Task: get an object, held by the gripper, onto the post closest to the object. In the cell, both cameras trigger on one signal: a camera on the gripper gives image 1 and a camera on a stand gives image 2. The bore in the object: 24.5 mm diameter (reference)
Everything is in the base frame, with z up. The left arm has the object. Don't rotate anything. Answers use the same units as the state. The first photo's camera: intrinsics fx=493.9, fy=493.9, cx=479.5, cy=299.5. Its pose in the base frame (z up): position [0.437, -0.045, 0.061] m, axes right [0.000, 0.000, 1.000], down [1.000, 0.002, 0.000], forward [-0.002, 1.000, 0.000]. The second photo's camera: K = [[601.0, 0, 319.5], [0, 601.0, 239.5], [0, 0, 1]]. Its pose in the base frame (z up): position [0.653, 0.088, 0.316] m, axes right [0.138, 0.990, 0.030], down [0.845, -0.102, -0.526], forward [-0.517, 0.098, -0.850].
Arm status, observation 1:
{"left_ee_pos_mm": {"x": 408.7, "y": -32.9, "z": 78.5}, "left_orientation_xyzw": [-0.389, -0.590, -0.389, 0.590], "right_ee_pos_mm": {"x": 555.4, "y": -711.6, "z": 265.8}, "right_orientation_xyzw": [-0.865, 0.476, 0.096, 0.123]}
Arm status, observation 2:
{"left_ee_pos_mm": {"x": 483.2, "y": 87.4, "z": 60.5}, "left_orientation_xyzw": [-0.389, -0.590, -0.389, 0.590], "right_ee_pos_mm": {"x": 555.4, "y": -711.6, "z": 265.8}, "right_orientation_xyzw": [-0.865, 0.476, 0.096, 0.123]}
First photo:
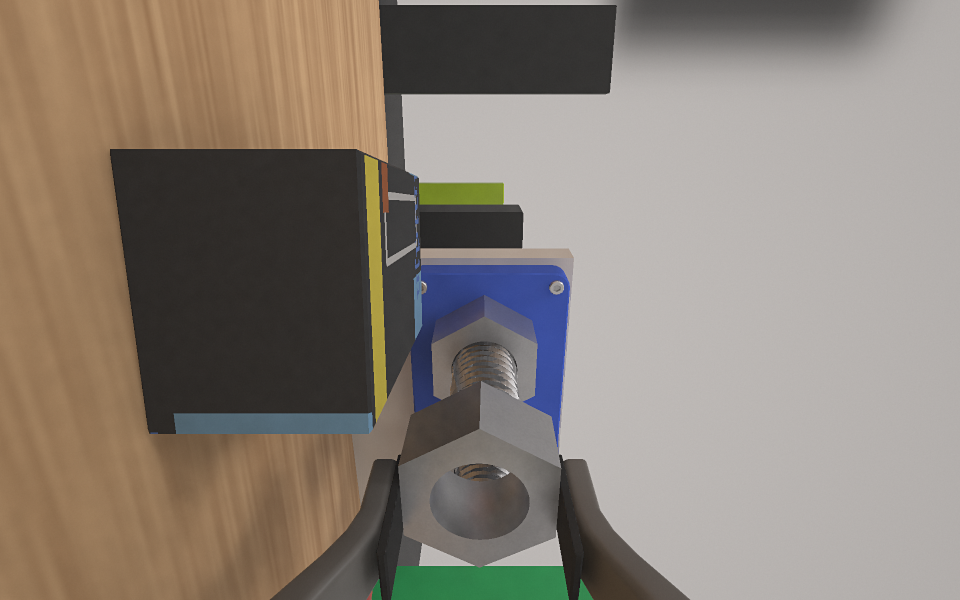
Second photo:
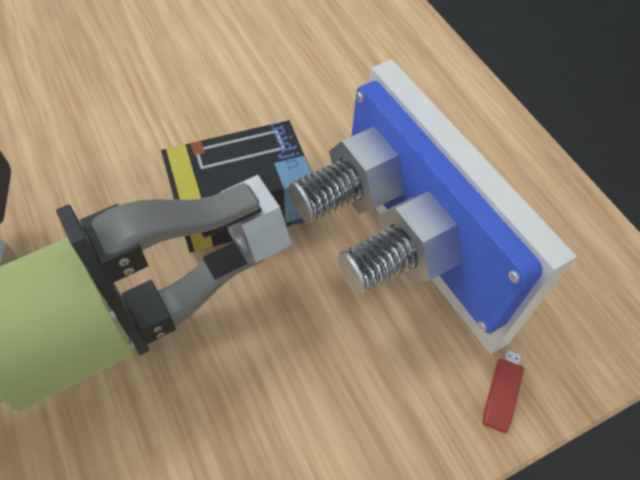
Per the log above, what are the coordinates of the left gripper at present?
{"x": 483.2, "y": 87.4, "z": 60.5}

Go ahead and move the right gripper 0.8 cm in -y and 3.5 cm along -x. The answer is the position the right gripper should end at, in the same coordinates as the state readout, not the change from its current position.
{"x": 520.4, "y": -719.6, "z": 265.8}

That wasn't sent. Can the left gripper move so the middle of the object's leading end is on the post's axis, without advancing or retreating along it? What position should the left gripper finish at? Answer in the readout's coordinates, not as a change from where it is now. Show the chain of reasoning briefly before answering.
Now at {"x": 483.2, "y": 87.4, "z": 60.5}
Move by {"x": 2.7, "y": 1.2, "z": 1.4}
x: 483.2 + 2.7 = 485.9
y: 87.4 + 1.2 = 88.6
z: 60.5 + 1.4 = 61.9
Final answer: {"x": 485.9, "y": 88.6, "z": 61.9}

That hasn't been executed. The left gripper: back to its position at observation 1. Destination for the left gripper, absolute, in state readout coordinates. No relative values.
{"x": 408.7, "y": -32.9, "z": 78.5}

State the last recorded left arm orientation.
[-0.389, -0.590, -0.389, 0.590]
